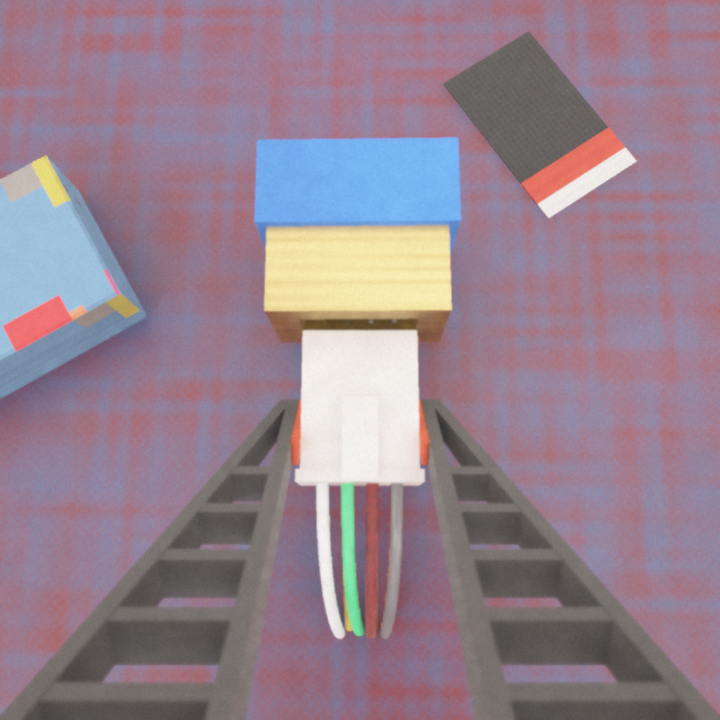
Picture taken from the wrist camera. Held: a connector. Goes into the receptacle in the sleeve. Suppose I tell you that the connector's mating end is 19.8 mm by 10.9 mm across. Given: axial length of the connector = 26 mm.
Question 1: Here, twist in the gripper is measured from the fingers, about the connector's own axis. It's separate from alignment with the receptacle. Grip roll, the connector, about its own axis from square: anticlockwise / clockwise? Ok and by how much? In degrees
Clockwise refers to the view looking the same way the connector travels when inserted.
0°
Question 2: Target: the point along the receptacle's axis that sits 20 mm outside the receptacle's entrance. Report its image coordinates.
(359, 441)
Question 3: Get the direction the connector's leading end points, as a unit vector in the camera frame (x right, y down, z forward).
[0.00, -0.97, 0.23]
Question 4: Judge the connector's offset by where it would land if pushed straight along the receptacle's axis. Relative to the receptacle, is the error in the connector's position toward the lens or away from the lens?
Away from the lens
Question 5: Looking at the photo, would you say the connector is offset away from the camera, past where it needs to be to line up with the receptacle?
Yes
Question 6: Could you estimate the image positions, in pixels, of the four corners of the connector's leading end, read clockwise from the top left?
(302, 329), (417, 329), (412, 345), (307, 345)
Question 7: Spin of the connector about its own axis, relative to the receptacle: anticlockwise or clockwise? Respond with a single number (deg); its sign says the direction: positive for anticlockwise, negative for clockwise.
-1
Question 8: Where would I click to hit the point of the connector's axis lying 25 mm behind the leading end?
(359, 477)
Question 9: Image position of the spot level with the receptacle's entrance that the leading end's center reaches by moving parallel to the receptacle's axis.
(360, 332)
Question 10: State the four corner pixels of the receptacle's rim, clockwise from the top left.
(298, 319), (417, 318), (414, 335), (305, 335)
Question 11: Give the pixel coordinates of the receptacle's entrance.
(359, 327)
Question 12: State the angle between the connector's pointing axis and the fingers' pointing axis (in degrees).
57°
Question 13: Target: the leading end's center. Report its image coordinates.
(360, 337)
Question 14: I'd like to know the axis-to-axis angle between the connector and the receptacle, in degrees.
1°
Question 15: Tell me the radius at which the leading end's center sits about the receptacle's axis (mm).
3 mm
